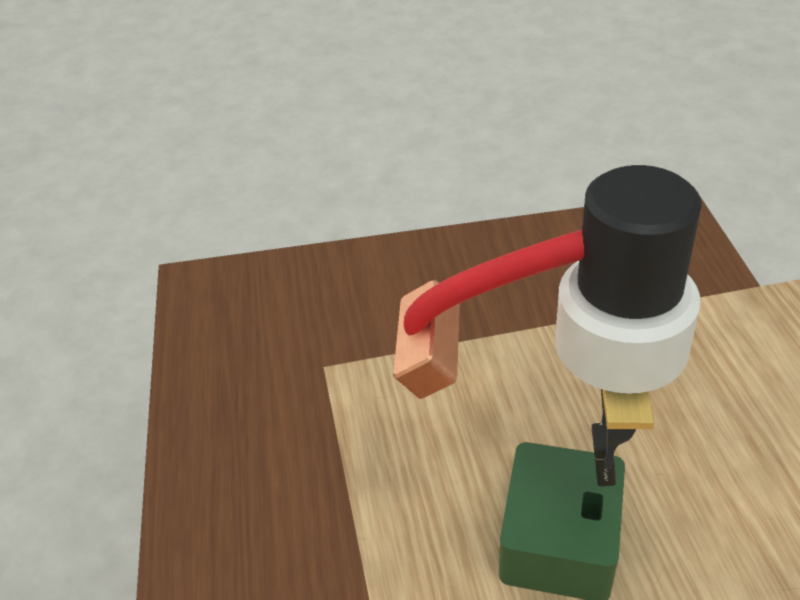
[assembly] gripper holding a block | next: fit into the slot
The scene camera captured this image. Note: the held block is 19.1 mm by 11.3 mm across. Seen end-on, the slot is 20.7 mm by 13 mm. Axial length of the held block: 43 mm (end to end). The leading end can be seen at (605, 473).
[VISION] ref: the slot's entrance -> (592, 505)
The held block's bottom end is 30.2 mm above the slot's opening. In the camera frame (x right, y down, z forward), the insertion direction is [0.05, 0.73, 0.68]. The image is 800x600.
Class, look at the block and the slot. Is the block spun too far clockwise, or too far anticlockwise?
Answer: anticlockwise

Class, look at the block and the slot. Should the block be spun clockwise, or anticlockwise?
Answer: clockwise

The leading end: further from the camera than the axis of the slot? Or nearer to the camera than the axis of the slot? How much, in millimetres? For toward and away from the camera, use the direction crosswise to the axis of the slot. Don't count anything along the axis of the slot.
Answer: 4.8 mm further

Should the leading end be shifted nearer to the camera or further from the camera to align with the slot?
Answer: nearer

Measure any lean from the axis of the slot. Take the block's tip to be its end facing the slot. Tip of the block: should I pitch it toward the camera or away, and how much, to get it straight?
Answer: Toward, 7°

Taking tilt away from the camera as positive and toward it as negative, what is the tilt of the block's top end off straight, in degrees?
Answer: -7°

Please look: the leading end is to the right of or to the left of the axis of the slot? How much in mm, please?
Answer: 4.6 mm right

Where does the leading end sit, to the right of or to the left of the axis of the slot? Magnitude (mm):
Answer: 4.6 mm right

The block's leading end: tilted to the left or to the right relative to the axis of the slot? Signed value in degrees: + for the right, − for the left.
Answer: +8

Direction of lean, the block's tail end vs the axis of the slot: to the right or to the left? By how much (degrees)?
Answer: 8° left

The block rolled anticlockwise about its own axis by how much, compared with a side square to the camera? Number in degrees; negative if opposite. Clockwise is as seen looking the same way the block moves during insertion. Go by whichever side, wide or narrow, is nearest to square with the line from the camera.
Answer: +1
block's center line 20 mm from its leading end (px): (604, 456)
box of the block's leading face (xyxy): [596, 460, 614, 486]
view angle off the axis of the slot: 35°
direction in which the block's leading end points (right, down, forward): [0.21, 0.66, 0.72]
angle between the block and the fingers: 10°
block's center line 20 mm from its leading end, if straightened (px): (609, 453)
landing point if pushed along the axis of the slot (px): (600, 501)
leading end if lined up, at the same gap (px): (597, 477)
